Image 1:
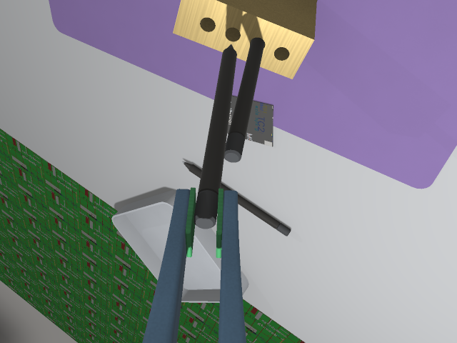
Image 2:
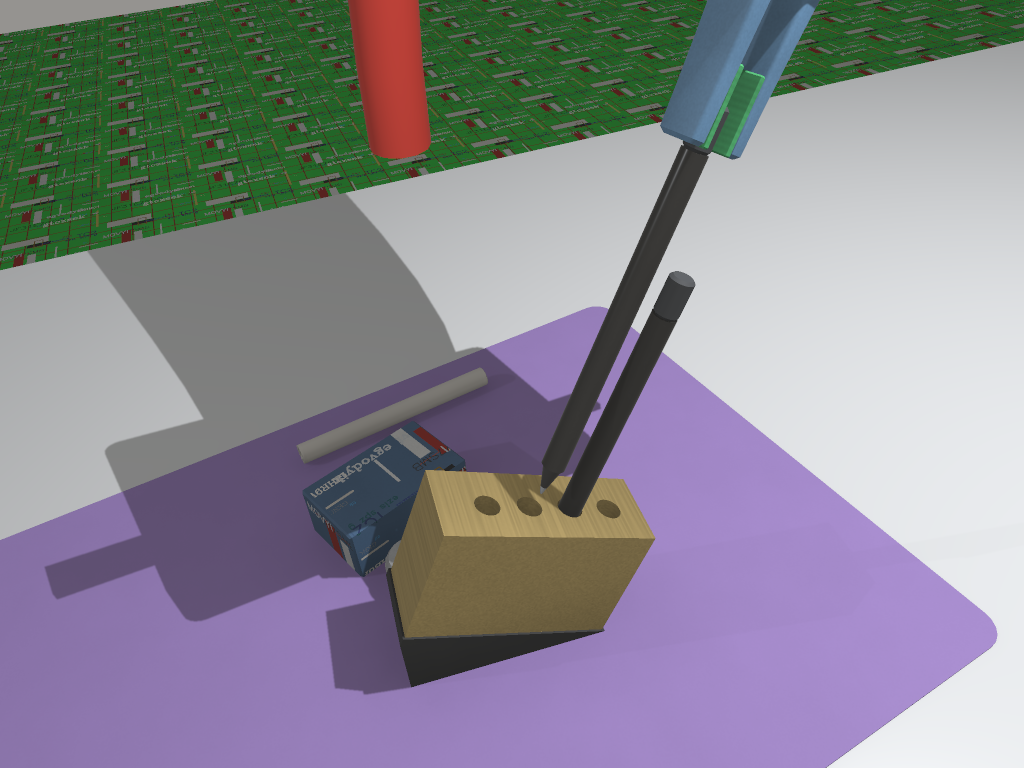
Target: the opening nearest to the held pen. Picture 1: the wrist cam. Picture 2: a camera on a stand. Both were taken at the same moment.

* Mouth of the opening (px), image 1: [232, 34]
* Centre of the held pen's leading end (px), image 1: [231, 44]
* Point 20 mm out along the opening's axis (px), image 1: [227, 52]
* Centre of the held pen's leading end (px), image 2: [541, 493]
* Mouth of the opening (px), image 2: [529, 506]
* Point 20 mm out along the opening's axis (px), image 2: [548, 465]
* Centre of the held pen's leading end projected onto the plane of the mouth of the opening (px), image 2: [533, 510]
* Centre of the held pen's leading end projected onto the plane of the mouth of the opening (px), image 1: [233, 37]
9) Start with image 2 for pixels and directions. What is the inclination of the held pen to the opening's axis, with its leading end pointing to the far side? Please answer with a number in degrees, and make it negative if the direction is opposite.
-7
